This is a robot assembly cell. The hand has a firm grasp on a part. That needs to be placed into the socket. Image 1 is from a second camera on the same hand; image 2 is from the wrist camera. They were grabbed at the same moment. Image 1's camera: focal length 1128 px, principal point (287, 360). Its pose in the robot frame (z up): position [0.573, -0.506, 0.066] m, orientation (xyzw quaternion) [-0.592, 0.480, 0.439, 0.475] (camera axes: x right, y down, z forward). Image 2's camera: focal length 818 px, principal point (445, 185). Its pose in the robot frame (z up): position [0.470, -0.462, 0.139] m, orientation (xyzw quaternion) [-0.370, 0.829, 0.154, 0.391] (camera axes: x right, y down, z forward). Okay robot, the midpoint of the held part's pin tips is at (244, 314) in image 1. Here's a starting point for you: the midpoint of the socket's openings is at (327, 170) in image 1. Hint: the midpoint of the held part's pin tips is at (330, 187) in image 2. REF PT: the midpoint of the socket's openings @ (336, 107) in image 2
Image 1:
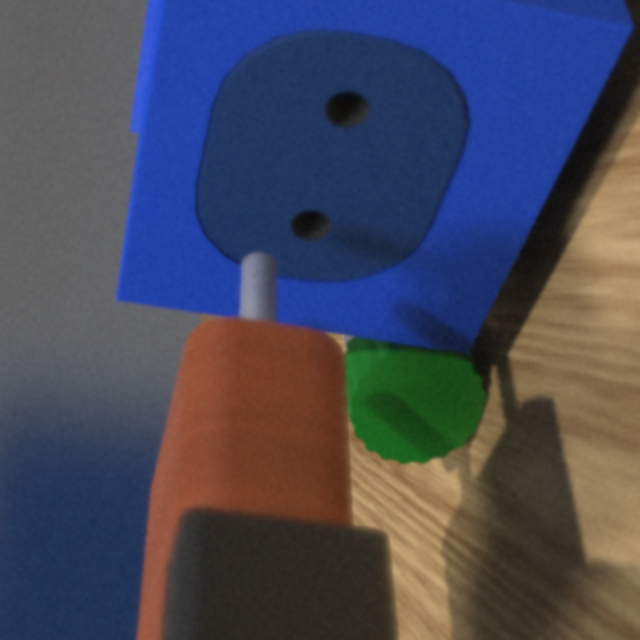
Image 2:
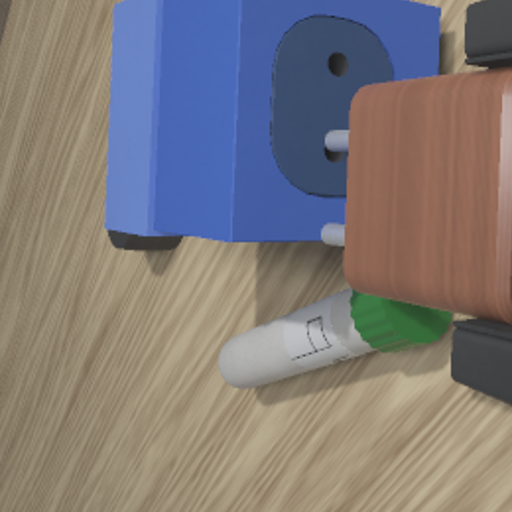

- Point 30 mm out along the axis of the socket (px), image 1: (334, 345)
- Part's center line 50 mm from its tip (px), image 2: (501, 194)
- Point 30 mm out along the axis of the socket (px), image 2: (421, 99)
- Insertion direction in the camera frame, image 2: [-0.65, -0.02, 0.76]
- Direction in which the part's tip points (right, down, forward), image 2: [-0.65, -0.02, 0.76]
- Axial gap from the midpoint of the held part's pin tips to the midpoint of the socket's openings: 10 mm
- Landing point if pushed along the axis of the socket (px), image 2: (305, 186)
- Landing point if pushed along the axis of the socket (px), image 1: (246, 260)
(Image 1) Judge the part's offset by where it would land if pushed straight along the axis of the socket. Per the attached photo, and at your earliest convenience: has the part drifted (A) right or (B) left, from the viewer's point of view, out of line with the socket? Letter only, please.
B
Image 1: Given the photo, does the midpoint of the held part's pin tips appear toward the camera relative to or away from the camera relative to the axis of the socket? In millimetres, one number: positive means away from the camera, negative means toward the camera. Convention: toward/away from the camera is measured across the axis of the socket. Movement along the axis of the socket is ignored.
16
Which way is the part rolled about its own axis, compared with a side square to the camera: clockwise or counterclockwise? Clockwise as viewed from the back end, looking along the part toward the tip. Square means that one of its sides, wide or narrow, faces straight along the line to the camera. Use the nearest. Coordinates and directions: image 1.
Clockwise
